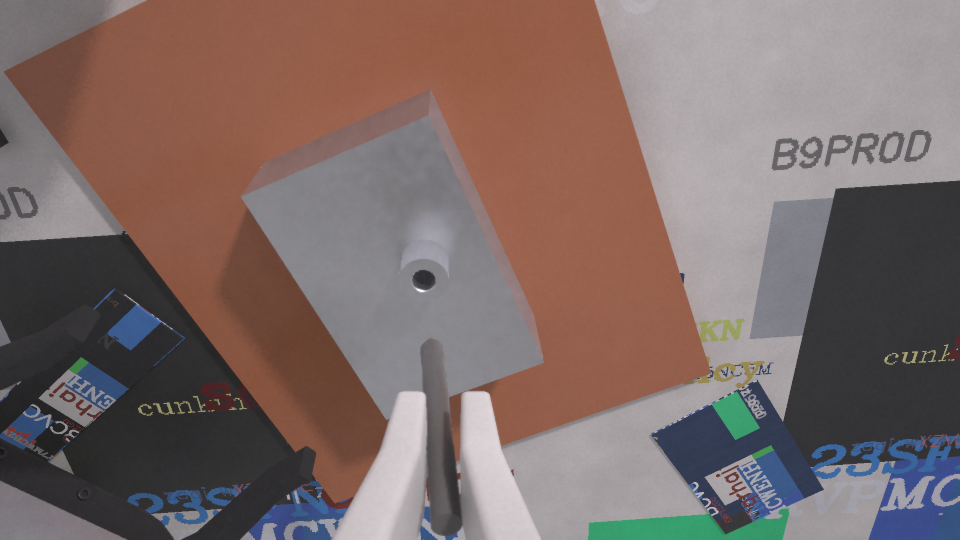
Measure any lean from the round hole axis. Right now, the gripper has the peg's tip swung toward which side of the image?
Left
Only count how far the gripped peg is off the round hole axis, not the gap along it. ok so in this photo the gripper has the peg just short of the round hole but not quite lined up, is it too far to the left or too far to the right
too far to the right
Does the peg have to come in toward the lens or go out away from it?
in
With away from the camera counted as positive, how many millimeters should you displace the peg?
-5.0 mm
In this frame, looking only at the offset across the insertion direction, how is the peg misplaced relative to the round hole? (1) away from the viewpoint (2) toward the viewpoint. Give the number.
1
